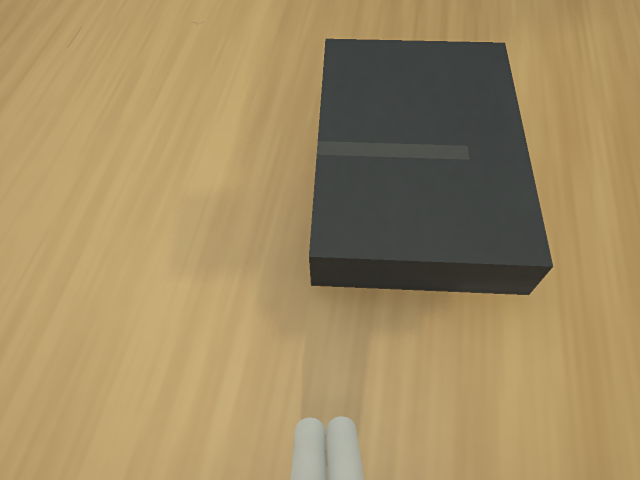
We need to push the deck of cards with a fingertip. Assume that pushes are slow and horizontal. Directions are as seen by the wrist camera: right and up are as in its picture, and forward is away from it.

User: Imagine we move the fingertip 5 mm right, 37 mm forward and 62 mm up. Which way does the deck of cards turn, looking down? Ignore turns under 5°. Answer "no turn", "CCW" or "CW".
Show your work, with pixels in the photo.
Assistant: The push goes from [326, 460] to [343, 183].
In the photo, it goes mostly up.
The center of mass is at [416, 153].
The push's line passes left of the center of mass.
Pushing up, left of the center of mass, turns it clockwise.
Answer: CW
